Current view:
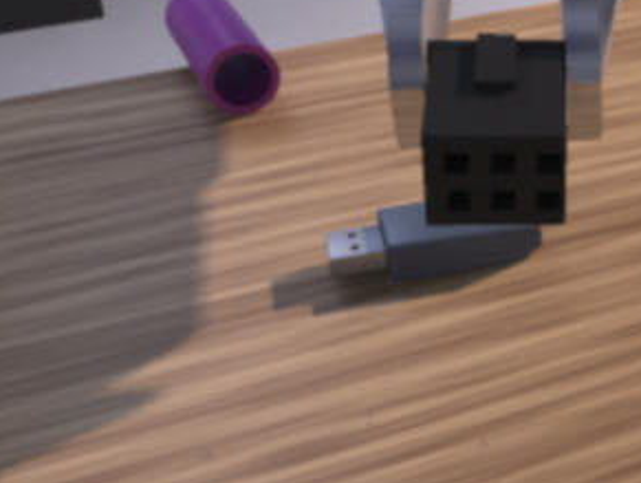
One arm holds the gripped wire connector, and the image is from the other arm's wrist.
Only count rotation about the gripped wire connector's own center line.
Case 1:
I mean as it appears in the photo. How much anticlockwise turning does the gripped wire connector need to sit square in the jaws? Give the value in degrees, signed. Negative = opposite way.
+2.7
